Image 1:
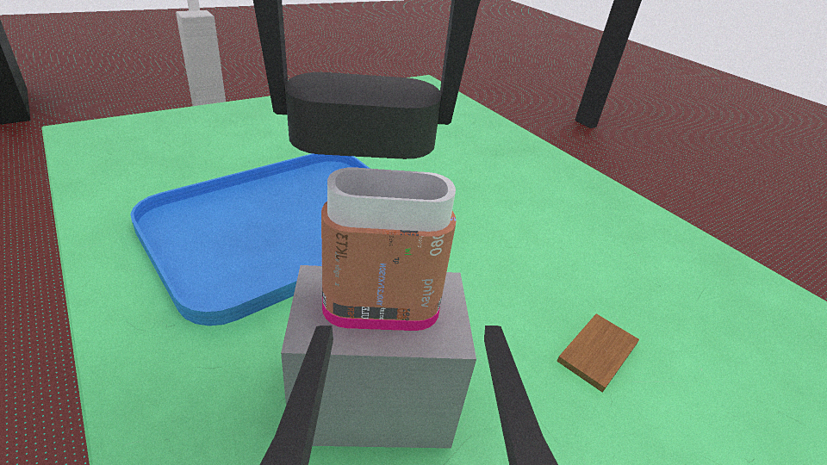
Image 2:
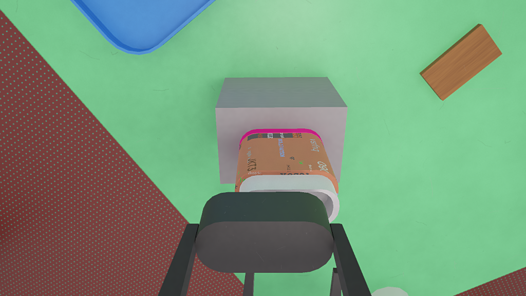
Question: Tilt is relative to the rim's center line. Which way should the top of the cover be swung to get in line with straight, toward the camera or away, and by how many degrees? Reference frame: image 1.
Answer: Away from the camera, 2°

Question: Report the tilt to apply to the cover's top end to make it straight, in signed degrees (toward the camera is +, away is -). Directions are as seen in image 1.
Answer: -2°

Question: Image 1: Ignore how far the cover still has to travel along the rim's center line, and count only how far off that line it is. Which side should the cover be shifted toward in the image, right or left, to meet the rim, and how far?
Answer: Right, 14 mm

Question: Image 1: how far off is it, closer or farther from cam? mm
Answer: farther, 7 mm

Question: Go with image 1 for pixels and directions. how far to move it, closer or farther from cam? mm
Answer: closer, 7 mm
